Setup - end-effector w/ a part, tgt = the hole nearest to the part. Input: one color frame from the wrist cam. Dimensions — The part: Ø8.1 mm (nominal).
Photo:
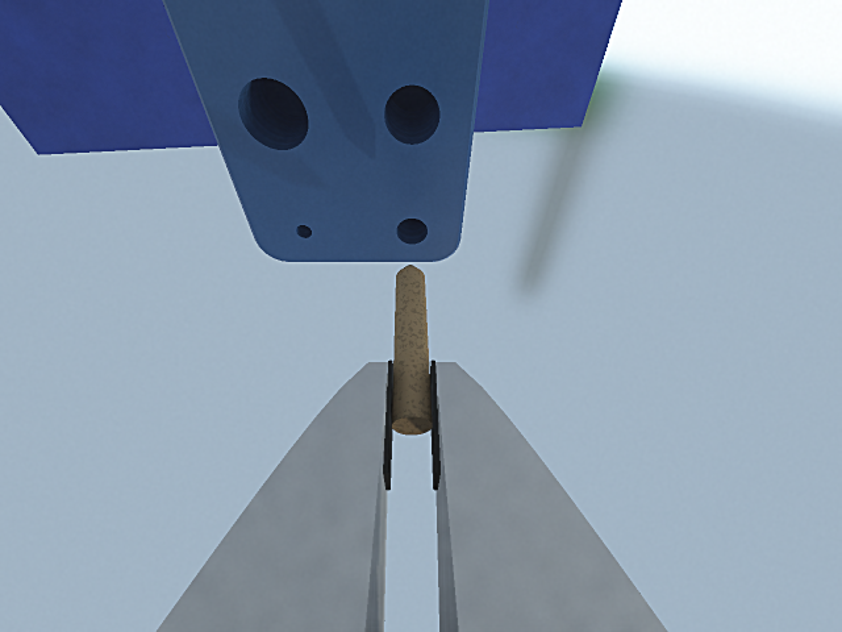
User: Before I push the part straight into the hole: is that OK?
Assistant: Yes. It's lined up and straight, so slide it straight in.
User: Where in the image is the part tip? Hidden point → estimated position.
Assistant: [410, 266]
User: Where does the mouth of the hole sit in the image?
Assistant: [412, 231]
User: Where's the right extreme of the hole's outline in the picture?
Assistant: [427, 231]
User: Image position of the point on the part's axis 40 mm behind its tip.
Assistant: [411, 387]
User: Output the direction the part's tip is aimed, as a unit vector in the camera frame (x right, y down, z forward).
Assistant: [-0.01, -0.74, 0.67]
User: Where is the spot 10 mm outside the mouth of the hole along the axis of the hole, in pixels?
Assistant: [412, 251]
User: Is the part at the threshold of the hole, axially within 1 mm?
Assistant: No
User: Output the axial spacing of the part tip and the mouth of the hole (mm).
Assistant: 17.5 mm
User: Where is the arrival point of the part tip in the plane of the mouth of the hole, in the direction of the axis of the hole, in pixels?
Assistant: [410, 230]
